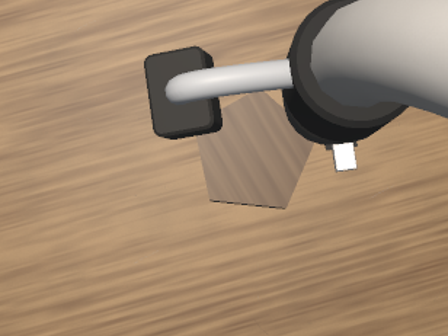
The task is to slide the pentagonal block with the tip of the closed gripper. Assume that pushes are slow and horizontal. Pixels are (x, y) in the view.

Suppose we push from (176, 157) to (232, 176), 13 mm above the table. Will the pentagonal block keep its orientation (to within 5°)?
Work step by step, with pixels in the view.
In the view, it goes mostly right.
The center of mass is at (252, 152).
The push's line passes below the center of mass.
Pushing right, below the center of mass, turns it counterclockwise.
Answer: No
